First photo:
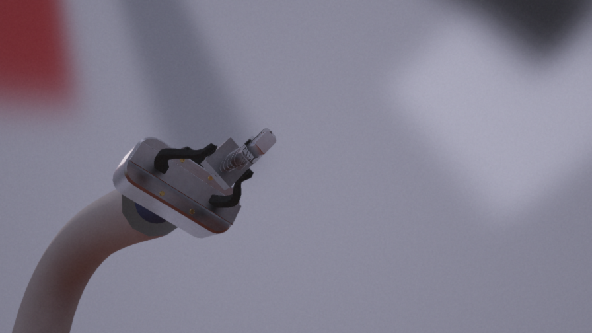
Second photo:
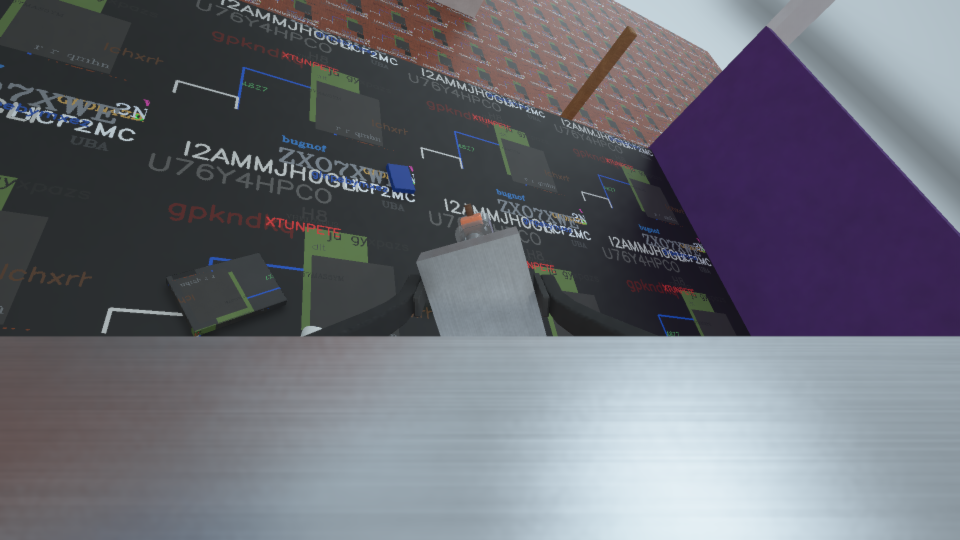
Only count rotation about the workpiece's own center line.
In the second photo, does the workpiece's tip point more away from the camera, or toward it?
away
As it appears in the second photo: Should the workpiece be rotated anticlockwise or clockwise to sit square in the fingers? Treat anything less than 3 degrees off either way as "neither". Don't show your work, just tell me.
clockwise
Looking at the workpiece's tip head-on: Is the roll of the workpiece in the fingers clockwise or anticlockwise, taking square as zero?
clockwise
